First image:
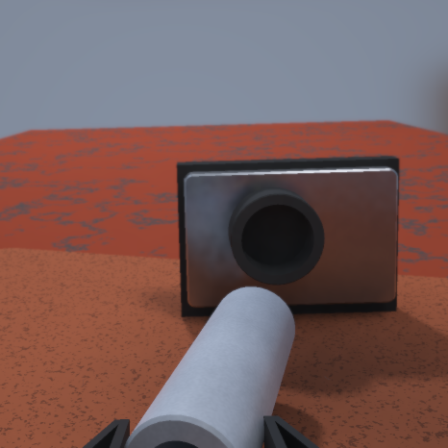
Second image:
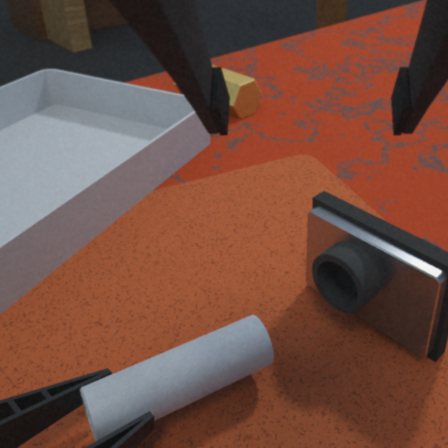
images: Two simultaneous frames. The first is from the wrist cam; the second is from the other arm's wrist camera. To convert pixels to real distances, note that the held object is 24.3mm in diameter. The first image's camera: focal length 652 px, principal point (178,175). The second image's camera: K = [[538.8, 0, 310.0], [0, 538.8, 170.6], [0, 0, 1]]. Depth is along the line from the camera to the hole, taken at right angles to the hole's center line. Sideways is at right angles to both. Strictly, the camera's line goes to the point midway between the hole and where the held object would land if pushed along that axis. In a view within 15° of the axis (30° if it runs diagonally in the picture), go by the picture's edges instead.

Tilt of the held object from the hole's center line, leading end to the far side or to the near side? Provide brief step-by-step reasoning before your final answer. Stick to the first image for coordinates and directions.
Leading end at (254,326)
50 mm back along its center line: (216,405)
If it were straight, that would be at (277,411)
The difference has a component of 22.5 px to the near side
At about 4.22 px/mm, that's 22.5 / 4.22 = 5.3 mm
Its back end leans asin(5.3 / 50) = 6° that way, so its leading end points to the far side
So: Far side

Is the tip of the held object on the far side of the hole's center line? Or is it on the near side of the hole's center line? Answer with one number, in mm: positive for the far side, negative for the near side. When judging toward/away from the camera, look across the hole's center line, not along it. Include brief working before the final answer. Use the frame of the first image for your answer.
The first image: leading end at (254,326), hole at (277,240)
The second image: leading end at (261,339), hole at (336,284)
Let g be the gap along the axis, d the offset away from the first image's camera, and s the offset to the right in the first image
s ≈ -17.4 mm
In the first image it looks 18.9 mm out along the axis: 0.28 g + 0.95 d + 0.13 s = 18.9
In the second image it looks 44.2 mm out along the axis: 0.8 g + 0.36 d - 0.48 s = 44.2
Solving: g = 40.1 mm, d = 10.5 mm
So: 10.5
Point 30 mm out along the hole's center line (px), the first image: (291,263)
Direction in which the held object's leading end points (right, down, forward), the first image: [0.28, -0.14, 0.95]
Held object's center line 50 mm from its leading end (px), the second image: (158,386)
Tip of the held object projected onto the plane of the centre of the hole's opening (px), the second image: (316,295)
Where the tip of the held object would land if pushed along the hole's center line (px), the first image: (242,284)

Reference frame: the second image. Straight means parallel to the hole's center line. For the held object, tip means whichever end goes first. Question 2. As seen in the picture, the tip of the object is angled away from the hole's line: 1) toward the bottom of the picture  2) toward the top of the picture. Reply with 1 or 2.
1

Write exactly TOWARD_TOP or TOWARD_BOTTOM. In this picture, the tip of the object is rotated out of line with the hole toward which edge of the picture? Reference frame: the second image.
TOWARD_BOTTOM
